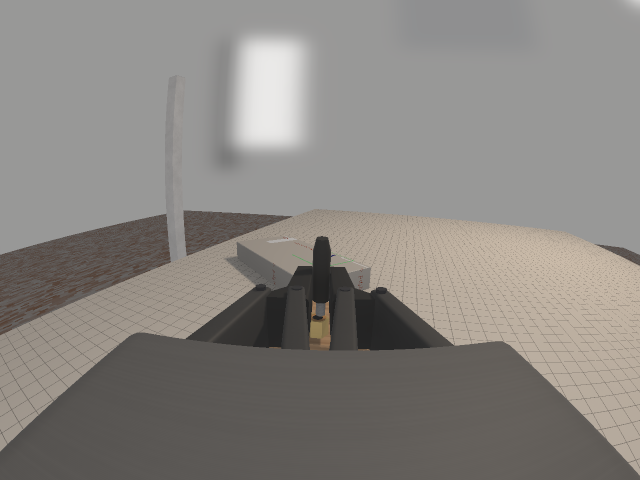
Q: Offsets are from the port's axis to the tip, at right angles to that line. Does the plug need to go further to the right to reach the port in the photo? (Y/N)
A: N

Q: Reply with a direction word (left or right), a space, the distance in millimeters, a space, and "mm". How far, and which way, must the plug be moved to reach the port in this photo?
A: left 1 mm

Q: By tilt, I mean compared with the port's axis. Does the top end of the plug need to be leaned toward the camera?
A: No

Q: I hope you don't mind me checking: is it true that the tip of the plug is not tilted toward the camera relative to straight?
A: Yes

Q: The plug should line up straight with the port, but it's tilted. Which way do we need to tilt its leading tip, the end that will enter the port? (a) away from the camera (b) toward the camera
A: b
